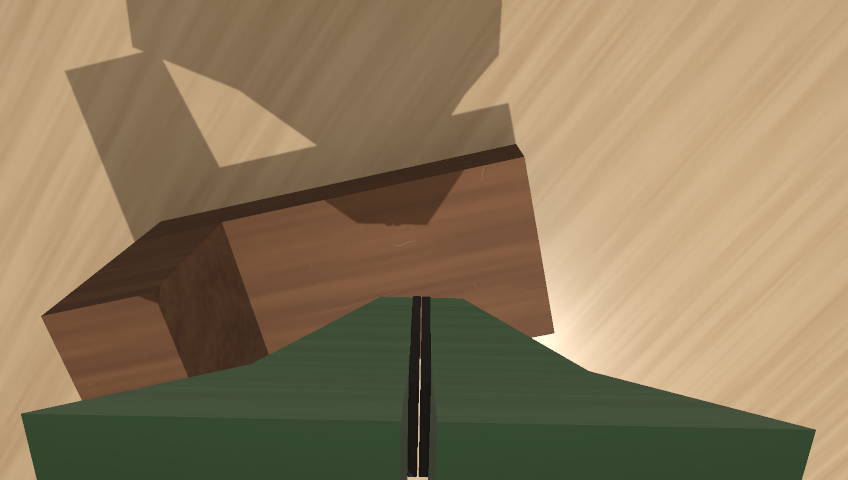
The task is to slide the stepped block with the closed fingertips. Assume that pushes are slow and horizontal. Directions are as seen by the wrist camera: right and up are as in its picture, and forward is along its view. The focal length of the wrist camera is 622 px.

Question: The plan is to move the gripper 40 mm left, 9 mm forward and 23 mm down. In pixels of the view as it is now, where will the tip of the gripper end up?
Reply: (203, 457)

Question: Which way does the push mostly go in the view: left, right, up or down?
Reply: left

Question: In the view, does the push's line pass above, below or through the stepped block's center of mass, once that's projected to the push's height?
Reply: Below it

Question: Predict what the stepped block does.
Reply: It slides, and turns clockwise by about 15° (seen from above).
